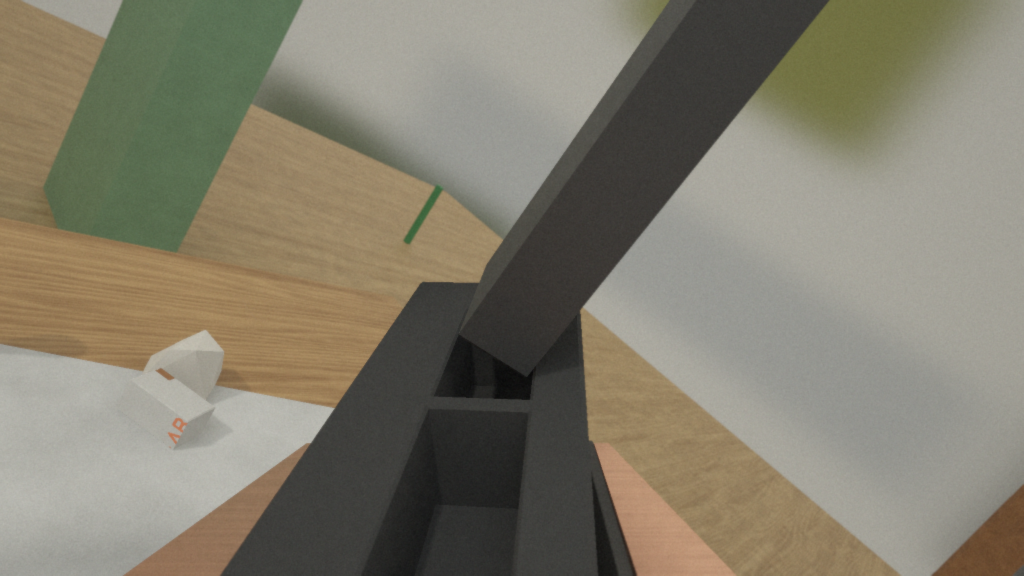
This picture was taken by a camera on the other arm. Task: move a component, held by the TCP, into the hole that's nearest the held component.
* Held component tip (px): (501, 315)
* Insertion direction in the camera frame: [0.01, 0.94, 0.35]
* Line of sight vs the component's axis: 65.6°
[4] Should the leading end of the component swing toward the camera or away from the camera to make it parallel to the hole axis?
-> Toward
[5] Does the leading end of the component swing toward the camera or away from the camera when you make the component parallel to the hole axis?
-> Toward
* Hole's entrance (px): (494, 346)
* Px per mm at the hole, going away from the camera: 2.1
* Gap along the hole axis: 5 mm
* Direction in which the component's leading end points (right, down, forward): [-0.55, 0.75, 0.37]
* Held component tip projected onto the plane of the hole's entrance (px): (502, 336)
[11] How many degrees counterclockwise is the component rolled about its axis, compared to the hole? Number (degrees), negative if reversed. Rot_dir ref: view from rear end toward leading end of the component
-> 0.0
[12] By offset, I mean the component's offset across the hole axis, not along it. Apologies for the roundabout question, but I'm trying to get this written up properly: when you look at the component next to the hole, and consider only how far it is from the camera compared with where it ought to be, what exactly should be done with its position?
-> Move it closer to the camera
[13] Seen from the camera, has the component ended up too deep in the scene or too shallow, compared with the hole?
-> Too deep
